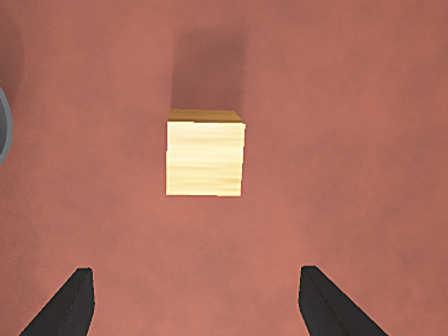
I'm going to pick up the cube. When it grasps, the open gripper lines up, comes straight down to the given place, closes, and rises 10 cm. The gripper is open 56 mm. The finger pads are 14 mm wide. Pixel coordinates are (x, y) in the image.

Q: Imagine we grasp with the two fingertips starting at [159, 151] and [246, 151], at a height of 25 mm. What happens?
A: It's held firmly, and lifts cleanly.
